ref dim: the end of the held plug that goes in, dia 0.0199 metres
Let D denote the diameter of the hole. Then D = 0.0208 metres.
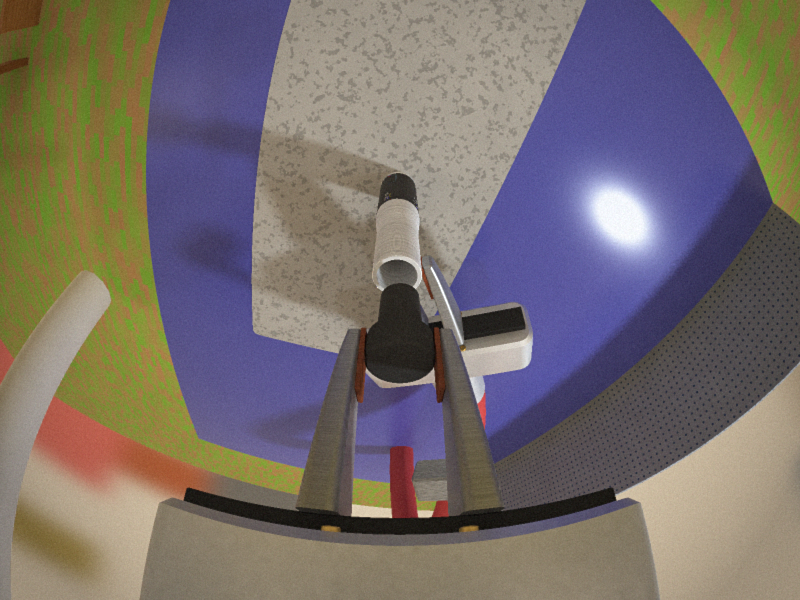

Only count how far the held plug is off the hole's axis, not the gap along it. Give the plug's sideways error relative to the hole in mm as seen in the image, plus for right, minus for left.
+1.5 mm
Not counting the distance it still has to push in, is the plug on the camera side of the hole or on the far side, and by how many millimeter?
On the far side, 3.5 mm.
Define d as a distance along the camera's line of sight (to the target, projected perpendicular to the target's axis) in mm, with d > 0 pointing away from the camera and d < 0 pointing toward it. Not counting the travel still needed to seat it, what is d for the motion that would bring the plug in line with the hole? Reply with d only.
-3.5
